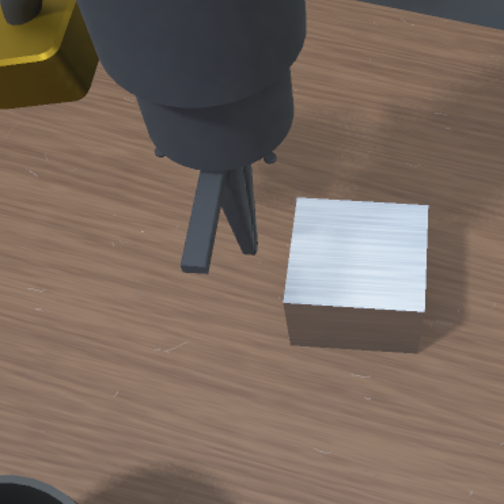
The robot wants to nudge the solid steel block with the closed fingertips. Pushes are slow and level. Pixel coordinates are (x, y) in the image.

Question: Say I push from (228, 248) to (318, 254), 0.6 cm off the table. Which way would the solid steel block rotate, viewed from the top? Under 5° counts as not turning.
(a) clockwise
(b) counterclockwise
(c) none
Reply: a

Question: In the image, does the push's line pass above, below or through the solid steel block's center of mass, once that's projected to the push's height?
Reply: Above it
